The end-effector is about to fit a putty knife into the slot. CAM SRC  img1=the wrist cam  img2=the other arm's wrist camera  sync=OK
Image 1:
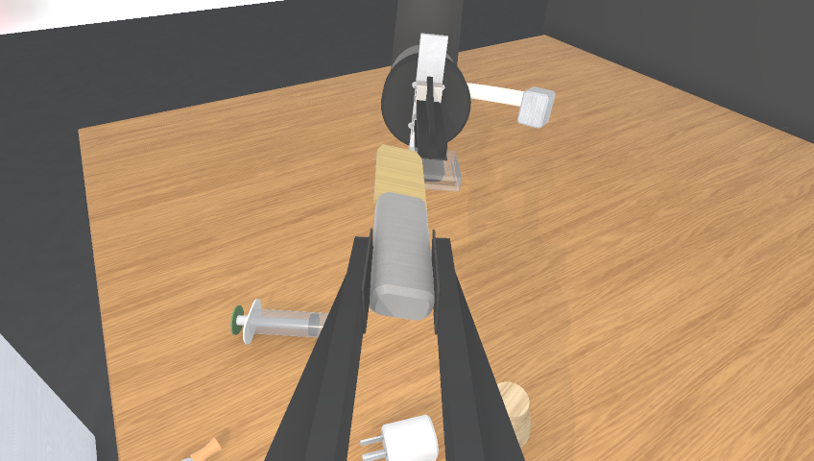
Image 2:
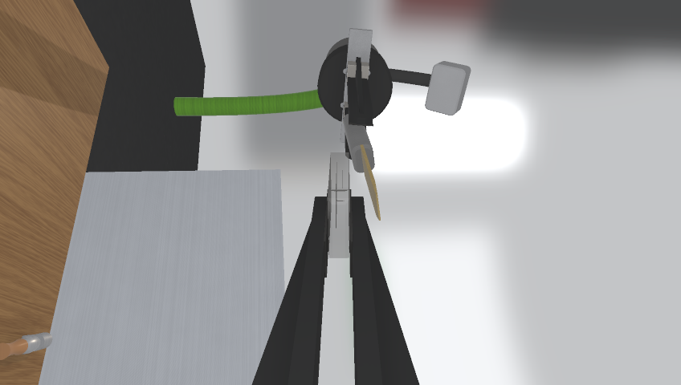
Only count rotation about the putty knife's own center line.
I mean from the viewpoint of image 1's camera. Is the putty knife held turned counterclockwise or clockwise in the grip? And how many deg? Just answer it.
14° clockwise
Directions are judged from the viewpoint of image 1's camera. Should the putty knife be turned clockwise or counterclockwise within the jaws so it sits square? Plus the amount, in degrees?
14° counterclockwise
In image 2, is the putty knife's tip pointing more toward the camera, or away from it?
Toward
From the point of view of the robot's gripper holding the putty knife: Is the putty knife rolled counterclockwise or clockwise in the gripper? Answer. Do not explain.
Clockwise
